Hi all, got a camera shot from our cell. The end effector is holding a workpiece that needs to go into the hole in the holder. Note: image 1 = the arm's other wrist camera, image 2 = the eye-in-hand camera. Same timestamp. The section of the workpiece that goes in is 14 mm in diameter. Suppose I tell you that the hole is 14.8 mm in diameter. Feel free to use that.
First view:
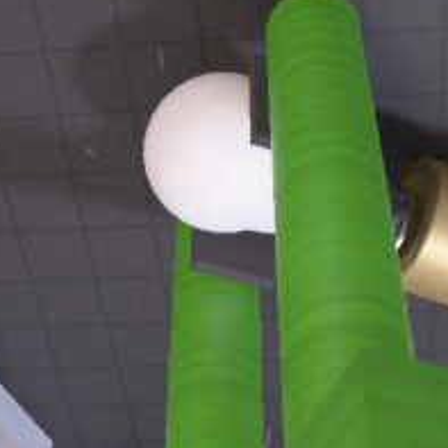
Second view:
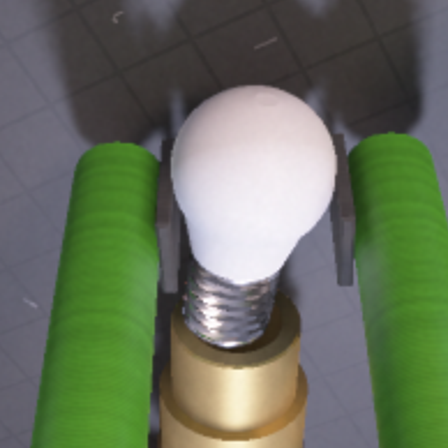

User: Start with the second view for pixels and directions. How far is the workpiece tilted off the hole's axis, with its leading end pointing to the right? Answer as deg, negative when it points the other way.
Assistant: -7
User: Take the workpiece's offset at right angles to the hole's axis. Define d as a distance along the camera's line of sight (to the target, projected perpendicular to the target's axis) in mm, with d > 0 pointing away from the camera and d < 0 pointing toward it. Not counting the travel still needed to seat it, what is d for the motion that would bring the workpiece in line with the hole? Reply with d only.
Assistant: 1
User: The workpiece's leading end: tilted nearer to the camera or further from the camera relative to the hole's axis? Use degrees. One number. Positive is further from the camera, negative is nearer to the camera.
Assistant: 0
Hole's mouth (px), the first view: (403, 219)
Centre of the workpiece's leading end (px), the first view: (387, 228)
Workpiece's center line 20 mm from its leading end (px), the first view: (277, 176)
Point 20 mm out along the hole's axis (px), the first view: (286, 177)
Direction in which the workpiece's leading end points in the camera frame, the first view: [0.86, 0.40, 0.32]
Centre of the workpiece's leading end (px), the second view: (225, 317)
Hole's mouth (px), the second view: (236, 320)
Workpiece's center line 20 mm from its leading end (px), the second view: (244, 217)
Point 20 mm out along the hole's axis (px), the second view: (239, 221)
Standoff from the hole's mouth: 2 mm
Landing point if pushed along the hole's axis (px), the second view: (225, 325)
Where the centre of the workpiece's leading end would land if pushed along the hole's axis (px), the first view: (398, 232)
